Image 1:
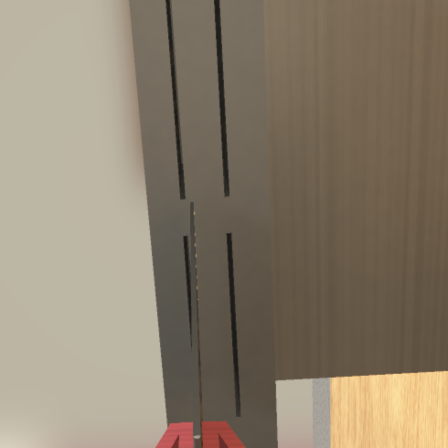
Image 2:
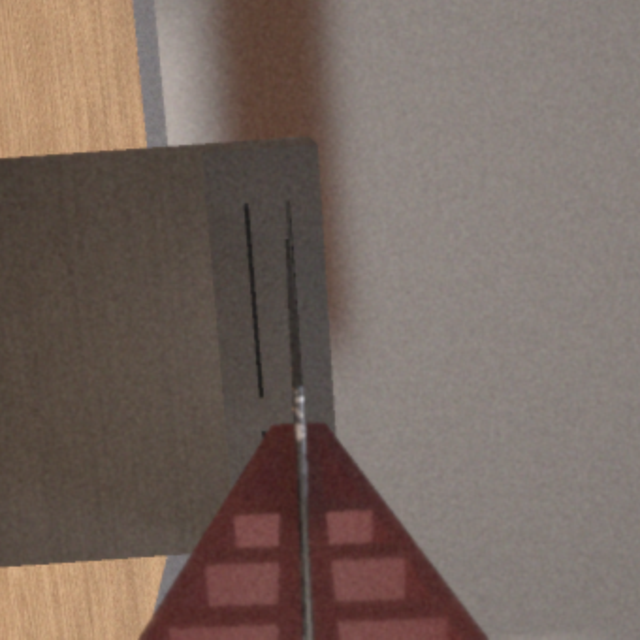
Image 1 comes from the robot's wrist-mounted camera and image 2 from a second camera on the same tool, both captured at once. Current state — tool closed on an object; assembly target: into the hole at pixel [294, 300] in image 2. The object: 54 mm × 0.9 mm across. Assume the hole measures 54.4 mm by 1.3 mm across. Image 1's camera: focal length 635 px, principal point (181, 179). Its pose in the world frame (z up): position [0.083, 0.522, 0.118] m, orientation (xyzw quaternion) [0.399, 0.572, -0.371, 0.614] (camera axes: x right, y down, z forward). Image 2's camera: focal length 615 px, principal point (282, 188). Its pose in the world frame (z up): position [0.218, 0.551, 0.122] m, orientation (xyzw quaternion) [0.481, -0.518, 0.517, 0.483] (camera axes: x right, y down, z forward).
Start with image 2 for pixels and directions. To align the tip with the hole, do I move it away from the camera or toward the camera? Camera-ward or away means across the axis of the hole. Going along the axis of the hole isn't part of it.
Toward
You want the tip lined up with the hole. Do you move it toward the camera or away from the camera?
Toward
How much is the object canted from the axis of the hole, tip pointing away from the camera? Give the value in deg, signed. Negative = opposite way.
0.0
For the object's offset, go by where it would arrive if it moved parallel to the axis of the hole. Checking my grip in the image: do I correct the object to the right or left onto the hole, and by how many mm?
Right, 1.6 mm
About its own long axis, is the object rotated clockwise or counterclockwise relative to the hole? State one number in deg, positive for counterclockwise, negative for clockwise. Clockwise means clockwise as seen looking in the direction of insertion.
-1.4
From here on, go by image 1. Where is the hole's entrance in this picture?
(192, 331)
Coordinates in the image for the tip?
(196, 300)
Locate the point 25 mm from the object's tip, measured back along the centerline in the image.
(197, 354)
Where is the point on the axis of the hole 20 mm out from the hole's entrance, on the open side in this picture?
(193, 375)
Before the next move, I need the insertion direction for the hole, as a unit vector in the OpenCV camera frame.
[0.01, -0.28, 0.96]
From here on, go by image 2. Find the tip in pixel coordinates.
(291, 337)
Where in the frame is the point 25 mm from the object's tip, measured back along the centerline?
(294, 377)
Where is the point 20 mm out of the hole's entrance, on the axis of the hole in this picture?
(296, 326)
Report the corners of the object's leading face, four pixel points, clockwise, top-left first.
(285, 244), (288, 243), (297, 426), (293, 426)
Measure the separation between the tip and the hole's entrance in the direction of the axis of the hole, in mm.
1.6
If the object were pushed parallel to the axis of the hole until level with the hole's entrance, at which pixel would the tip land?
(291, 334)
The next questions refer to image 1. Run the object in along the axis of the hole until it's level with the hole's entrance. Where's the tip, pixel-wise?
(196, 298)
